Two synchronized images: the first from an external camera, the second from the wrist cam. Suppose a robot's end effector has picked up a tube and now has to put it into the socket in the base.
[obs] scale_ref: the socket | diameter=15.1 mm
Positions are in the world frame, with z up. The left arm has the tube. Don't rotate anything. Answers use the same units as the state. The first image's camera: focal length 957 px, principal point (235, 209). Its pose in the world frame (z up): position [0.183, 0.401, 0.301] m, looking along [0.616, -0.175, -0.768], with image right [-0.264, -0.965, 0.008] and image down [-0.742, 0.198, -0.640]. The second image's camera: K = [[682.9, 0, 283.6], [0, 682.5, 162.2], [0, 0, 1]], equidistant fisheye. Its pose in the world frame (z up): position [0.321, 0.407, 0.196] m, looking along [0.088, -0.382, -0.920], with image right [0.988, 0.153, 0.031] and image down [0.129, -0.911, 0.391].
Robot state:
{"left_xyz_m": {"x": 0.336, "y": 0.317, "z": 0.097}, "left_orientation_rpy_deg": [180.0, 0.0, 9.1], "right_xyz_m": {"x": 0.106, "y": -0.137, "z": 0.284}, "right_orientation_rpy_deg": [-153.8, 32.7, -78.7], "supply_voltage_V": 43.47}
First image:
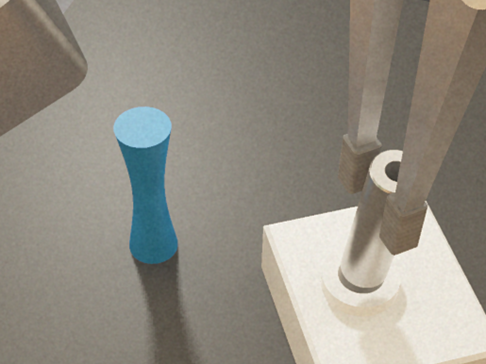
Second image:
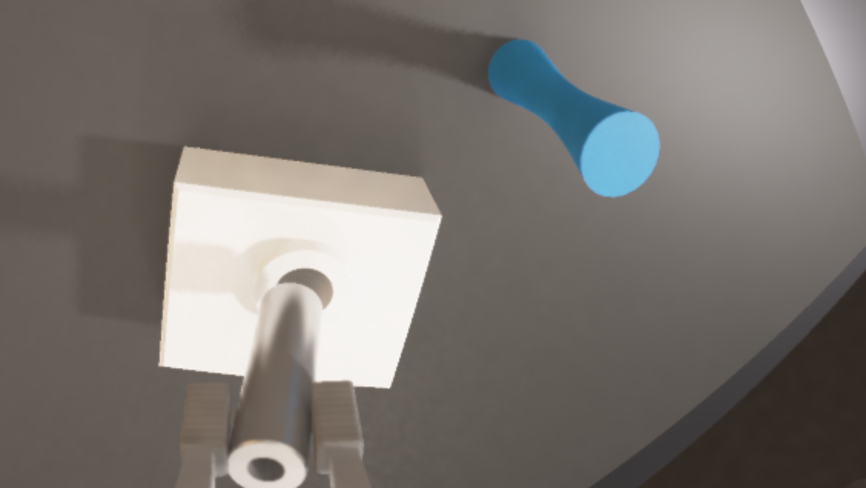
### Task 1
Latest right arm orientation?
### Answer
[-153.8, 32.7, -78.7]
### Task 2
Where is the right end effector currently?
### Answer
{"x": 0.106, "y": -0.137, "z": 0.284}
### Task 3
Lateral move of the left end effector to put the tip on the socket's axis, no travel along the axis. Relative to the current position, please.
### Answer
{"x": 0.004, "y": -0.002, "z": 0.000}
